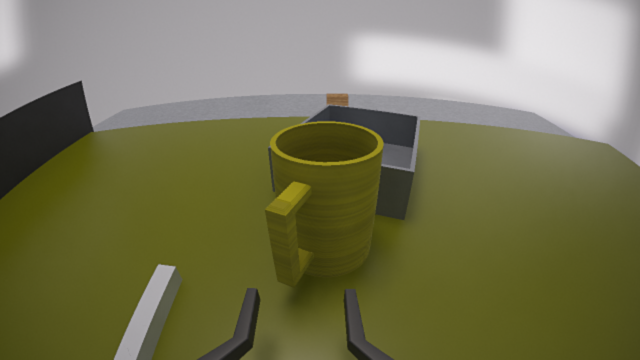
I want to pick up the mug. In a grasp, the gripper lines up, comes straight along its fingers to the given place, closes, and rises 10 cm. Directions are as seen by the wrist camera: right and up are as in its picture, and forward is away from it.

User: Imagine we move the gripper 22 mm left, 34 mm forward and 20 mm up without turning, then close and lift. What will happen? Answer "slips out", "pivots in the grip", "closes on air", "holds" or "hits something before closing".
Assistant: holds

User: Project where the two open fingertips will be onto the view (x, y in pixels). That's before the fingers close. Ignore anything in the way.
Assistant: (235, 242) and (303, 243)

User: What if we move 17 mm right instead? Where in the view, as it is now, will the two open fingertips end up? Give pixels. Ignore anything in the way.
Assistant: (290, 296) and (376, 294)

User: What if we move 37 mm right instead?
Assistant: (330, 296) and (412, 291)
